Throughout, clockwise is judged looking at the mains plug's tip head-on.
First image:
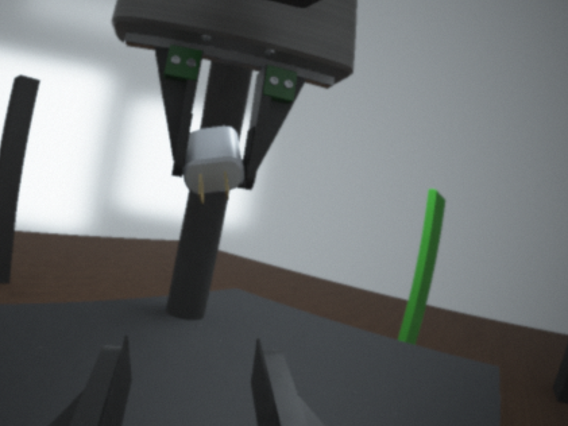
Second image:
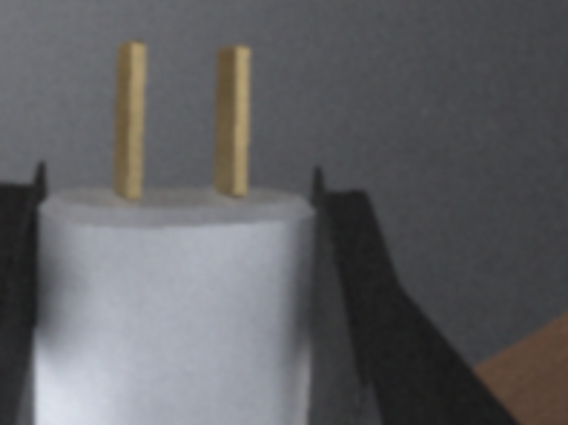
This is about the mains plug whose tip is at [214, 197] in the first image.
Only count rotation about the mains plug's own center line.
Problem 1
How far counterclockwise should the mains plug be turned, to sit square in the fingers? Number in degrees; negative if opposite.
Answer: -20
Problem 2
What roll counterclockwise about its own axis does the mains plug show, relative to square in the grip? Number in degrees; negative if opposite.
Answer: 20
